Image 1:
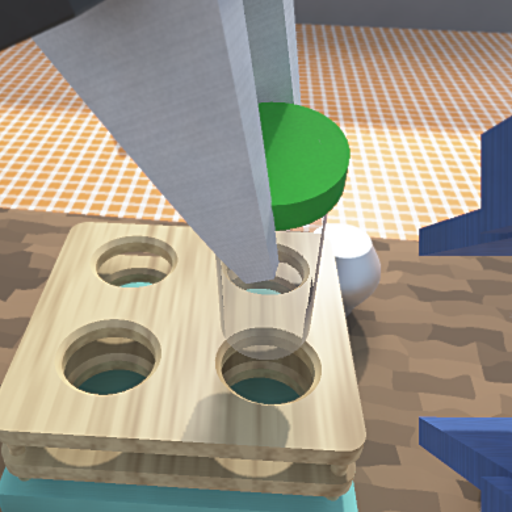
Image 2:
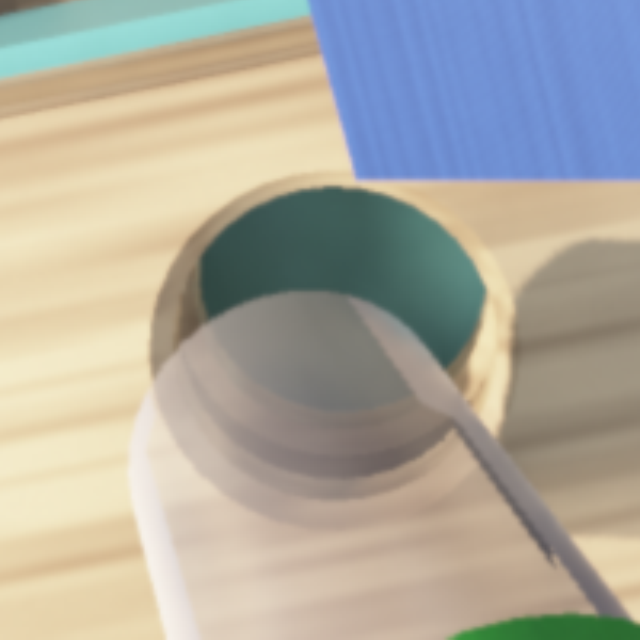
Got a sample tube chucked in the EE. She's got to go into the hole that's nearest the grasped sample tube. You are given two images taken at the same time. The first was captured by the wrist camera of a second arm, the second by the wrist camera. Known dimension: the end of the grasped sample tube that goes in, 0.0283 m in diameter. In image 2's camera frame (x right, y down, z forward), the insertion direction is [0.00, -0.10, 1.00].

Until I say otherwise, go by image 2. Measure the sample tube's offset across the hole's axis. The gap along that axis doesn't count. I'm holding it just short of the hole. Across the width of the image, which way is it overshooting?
To the left.
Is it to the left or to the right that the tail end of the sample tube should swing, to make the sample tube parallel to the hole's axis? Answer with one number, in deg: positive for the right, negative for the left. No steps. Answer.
-15
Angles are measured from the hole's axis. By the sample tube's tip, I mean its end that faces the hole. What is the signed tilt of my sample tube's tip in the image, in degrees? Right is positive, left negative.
-15°
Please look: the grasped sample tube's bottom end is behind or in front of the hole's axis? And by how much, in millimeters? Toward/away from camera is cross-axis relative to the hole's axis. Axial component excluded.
3 mm behind
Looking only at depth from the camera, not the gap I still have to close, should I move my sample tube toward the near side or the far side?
Toward the near side.
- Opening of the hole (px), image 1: [268, 363]
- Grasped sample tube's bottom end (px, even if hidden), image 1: [265, 322]
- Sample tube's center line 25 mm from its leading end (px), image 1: [267, 273]
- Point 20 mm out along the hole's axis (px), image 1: [273, 318]
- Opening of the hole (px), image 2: [334, 352]
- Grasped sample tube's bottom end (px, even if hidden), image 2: [292, 447]
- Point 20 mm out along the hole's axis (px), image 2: [324, 439]
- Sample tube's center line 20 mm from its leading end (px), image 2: [345, 555]
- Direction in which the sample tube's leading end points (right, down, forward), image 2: [-0.26, -0.10, 0.96]
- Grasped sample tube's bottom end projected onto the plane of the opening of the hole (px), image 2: [303, 381]
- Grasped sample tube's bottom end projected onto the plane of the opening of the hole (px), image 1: [261, 355]
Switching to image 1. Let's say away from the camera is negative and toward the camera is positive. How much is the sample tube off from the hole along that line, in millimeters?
-3 mm
